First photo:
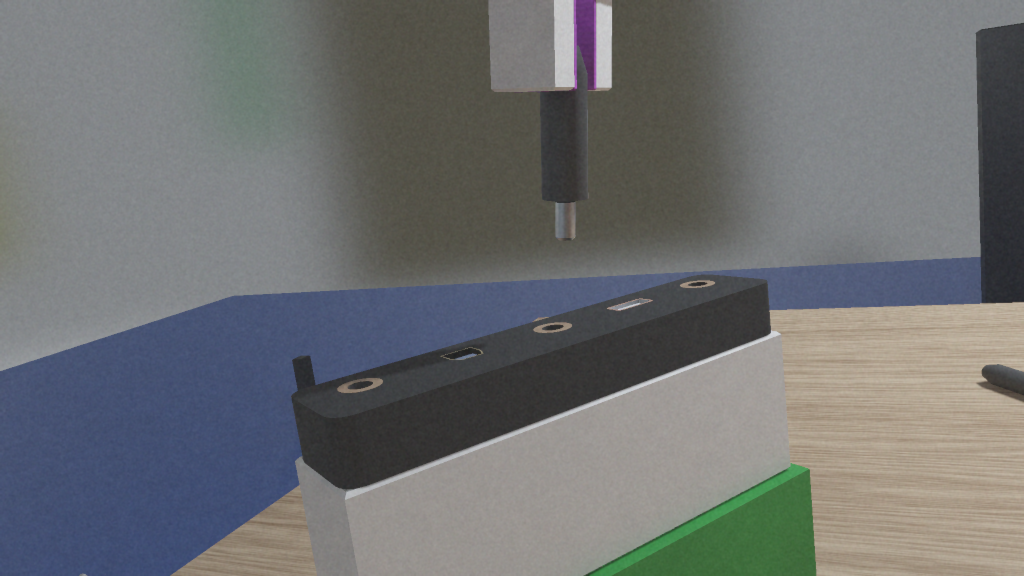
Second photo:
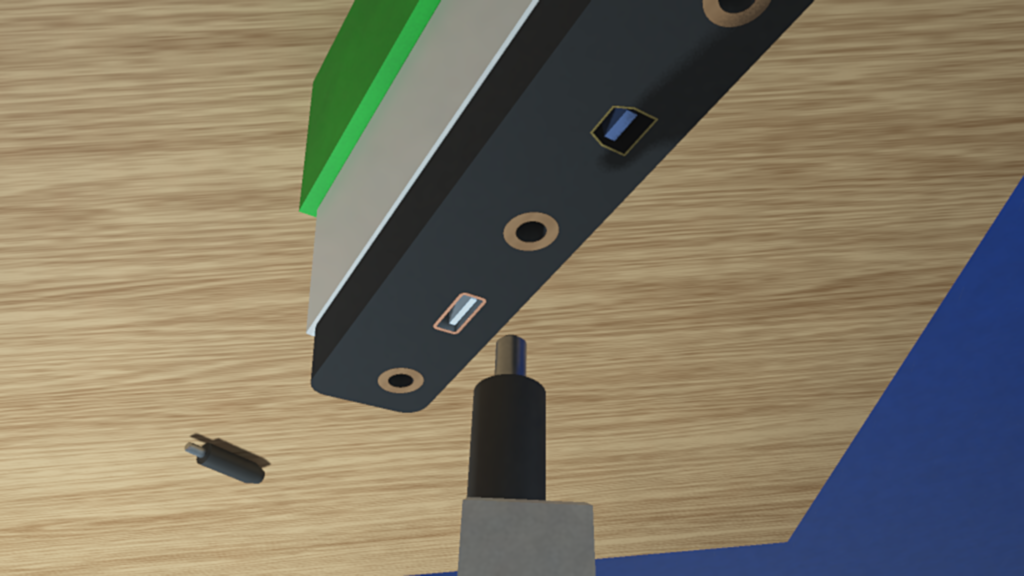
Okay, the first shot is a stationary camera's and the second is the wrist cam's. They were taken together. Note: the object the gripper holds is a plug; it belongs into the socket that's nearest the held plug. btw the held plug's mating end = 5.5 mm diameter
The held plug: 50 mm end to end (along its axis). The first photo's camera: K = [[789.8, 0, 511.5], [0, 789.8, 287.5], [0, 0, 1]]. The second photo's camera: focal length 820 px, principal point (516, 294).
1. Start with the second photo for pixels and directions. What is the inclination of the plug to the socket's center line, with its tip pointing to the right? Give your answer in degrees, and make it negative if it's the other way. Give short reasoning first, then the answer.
Tip at (511, 340)
20 mm back along its center line: (508, 441)
If it were straight, that would be at (521, 440)
The difference has a component of 13.6 px to the left
At about 6.16 px/mm, that's 13.6 / 6.16 = 2.2 mm
Its back end leans asin(2.2 / 20) = 6° that way, so its tip points to the right
Final answer: 6

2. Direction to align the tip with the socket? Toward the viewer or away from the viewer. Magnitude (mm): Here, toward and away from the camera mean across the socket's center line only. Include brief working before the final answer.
The second photo: tip at (511, 340), socket at (531, 231)
The first photo: tip at (565, 239), socket at (552, 327)
Let g be the gap along the axis, d the offset away from the second photo's camera, and s the offset to the right in the second photo
s ≈ -6.0 mm
In the second photo it looks 18.6 mm out along the axis: 0.73 g + 0.68 d + 0.02 s = 18.6
In the first photo it looks 23.1 mm out along the axis: 0.97 g + 0.23 d + 0.07 s = 23.1
Solving: g = 23.8 mm, d = 2.0 mm
Final answer: Toward, 2.0 mm

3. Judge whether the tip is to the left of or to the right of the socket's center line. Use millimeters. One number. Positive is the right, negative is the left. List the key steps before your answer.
Tip at (511, 340), socket at (531, 231)
Gap along the axis ≈ 23.7 mm
Pushed straight in, it lands at (501, 242)
Its miss has a component of 30.8 px to the left
Scale that way ≈ 5.14 px/mm
Offset = 30.8 / 5.14 = 6.0 mm
Final answer: -6.0
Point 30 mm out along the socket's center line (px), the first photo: (539, 219)
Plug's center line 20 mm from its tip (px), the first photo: (564, 164)
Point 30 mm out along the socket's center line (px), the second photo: (548, 359)
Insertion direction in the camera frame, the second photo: [-0.09, -0.78, 0.63]
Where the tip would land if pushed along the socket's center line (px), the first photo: (575, 324)
